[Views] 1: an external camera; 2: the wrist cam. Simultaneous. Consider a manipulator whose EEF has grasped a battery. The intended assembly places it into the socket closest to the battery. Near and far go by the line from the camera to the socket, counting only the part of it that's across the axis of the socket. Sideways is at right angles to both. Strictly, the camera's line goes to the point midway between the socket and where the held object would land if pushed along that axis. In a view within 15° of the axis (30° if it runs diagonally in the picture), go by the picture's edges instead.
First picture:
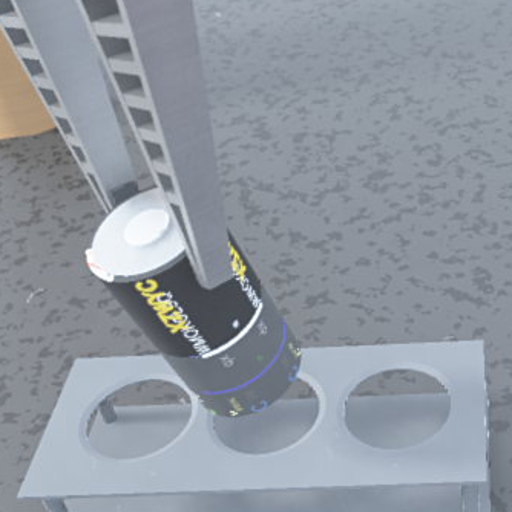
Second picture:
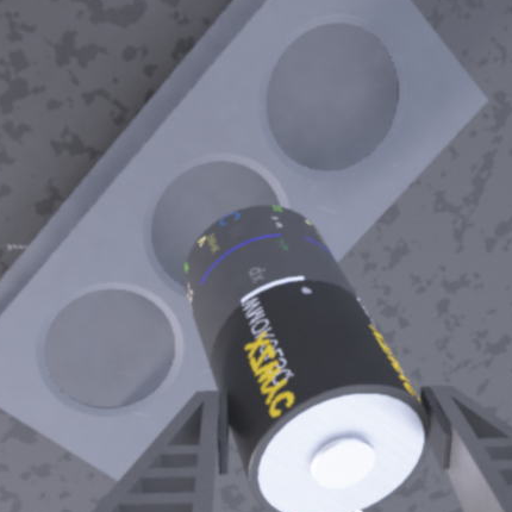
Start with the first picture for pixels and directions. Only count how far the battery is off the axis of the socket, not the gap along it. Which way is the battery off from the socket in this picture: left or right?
left

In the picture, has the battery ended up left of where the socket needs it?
Yes

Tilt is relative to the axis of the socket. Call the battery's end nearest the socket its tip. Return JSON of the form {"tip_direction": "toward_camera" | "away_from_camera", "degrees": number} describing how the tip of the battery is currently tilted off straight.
{"tip_direction": "away_from_camera", "degrees": 4.2}

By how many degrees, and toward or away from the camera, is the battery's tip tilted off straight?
4.2 degrees, away from the camera.

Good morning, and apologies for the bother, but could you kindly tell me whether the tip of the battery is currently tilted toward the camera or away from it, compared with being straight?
Away

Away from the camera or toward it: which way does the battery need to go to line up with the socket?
away

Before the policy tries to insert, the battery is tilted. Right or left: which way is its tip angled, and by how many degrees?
Right, 12.0 degrees

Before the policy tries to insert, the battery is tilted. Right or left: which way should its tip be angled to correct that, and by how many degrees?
Left, 12.0 degrees

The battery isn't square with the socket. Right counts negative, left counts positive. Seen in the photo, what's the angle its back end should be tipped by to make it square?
-12.0°
